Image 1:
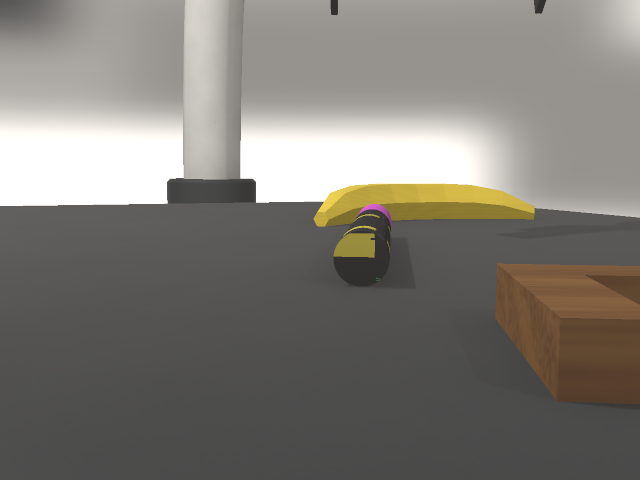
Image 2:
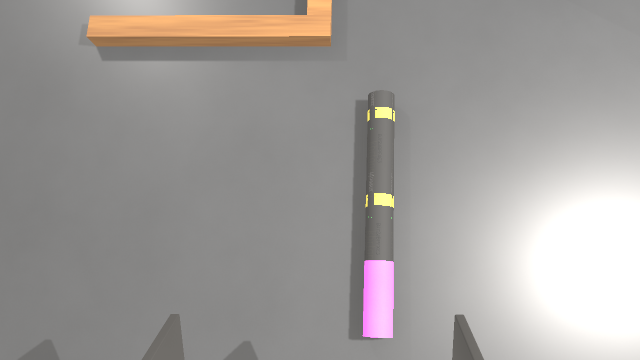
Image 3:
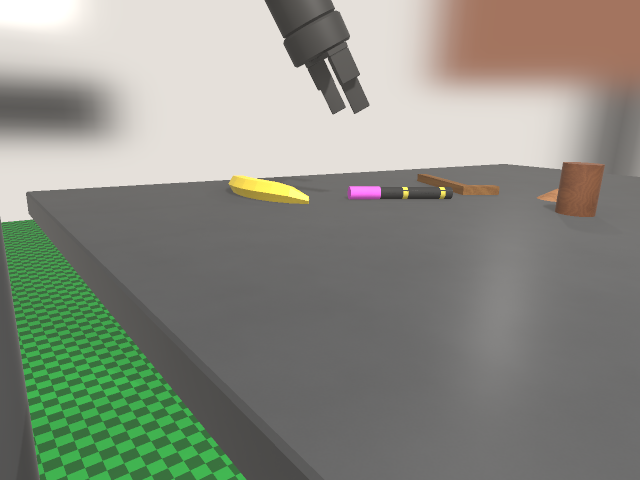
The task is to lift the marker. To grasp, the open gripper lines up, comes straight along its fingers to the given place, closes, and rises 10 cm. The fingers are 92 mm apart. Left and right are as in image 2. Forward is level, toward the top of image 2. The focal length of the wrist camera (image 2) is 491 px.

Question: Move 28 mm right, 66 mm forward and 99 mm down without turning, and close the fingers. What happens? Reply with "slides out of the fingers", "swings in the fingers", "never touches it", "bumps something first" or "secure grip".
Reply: secure grip

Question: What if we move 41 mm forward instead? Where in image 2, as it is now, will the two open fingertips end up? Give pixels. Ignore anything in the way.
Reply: [190, 223] and [444, 222]
